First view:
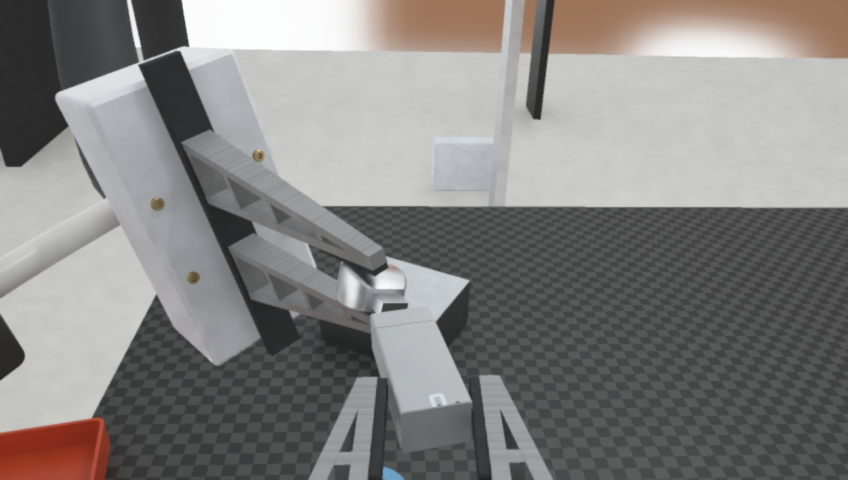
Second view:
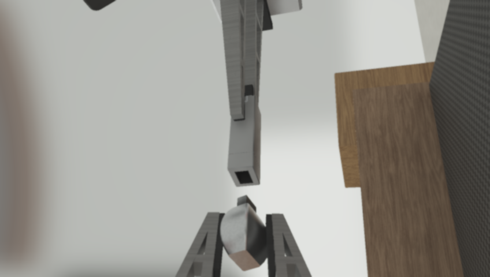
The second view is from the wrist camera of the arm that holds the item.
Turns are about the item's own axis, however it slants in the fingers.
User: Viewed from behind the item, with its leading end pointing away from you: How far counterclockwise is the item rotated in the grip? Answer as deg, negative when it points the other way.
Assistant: 29.8

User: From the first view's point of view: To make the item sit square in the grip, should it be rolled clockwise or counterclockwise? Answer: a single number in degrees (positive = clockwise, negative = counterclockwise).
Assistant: -29.8

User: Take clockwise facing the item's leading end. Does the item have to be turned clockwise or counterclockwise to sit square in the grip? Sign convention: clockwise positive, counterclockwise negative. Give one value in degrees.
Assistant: -29.8
